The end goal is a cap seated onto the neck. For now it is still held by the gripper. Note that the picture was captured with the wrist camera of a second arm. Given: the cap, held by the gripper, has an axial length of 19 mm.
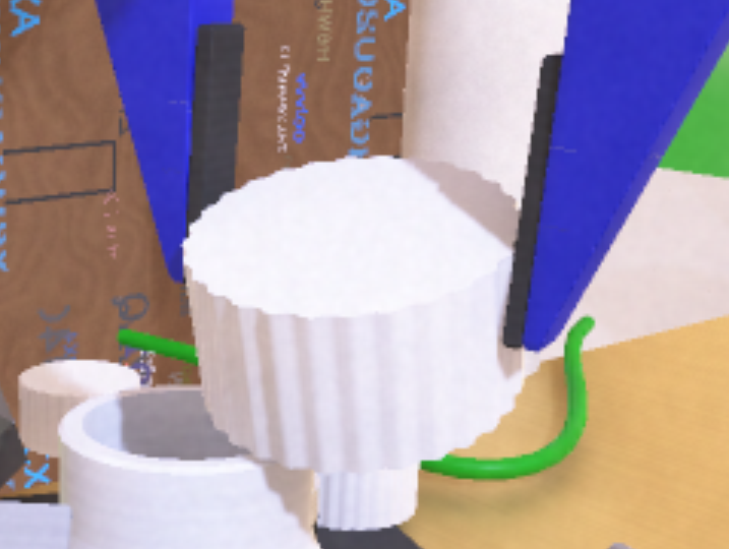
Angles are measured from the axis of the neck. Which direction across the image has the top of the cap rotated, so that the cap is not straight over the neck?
Left
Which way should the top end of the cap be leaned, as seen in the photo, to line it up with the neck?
Right
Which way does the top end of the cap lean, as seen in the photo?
Left
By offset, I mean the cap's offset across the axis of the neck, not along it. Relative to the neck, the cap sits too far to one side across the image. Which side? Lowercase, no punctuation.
right
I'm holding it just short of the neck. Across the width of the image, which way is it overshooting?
To the right.
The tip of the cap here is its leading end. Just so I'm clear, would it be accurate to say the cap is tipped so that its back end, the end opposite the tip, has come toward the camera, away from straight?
Yes
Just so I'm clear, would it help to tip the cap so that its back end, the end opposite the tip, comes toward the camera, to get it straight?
No
